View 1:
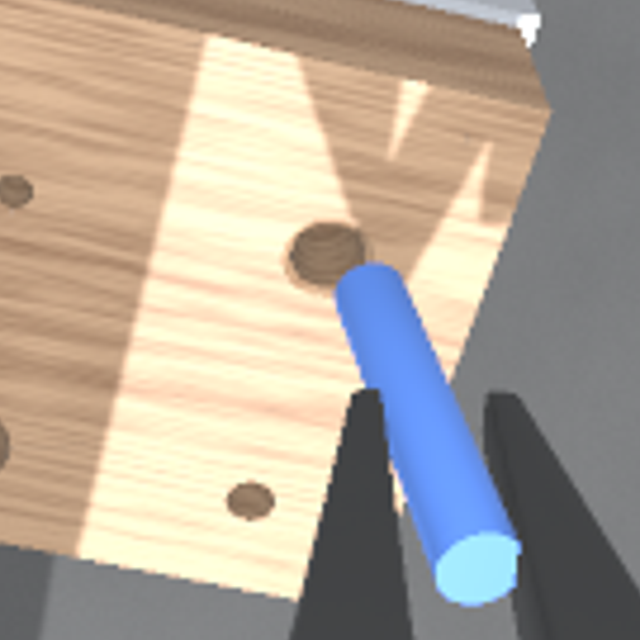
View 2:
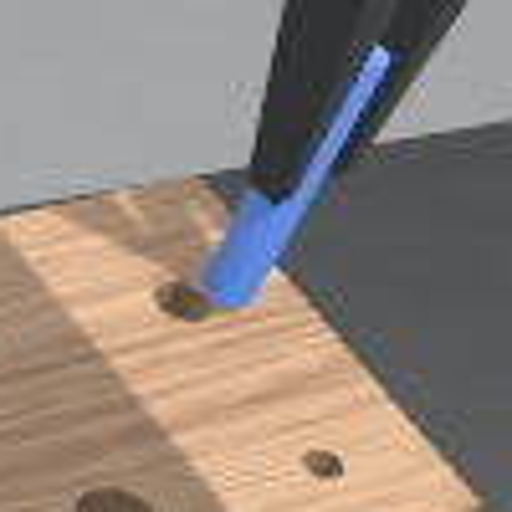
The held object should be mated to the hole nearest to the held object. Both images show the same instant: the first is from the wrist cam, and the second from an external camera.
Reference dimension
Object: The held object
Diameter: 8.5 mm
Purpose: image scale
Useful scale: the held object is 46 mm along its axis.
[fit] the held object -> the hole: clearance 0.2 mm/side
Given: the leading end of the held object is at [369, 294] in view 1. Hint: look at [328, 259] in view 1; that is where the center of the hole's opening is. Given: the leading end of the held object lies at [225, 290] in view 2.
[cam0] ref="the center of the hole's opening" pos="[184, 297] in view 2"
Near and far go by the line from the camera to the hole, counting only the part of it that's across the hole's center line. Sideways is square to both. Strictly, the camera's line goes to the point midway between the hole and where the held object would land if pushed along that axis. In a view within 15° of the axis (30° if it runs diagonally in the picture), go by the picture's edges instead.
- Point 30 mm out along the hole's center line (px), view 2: [248, 151]
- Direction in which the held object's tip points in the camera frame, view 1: [-0.15, -0.47, 0.87]
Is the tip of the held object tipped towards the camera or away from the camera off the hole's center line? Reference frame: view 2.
Towards
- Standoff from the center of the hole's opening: 2.1 mm
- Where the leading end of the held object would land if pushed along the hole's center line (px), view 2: [221, 300]
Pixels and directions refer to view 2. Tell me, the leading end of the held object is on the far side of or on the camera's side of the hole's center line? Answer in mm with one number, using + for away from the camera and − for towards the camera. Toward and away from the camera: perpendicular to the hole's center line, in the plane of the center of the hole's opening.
2.8
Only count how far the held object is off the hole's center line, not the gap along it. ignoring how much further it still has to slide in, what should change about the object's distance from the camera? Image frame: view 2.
make it closer
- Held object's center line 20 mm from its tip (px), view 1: [411, 397]
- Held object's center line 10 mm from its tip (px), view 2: [254, 240]
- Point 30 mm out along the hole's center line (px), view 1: [341, 416]
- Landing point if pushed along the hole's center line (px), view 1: [368, 284]
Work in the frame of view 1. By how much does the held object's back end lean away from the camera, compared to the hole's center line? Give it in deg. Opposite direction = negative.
2
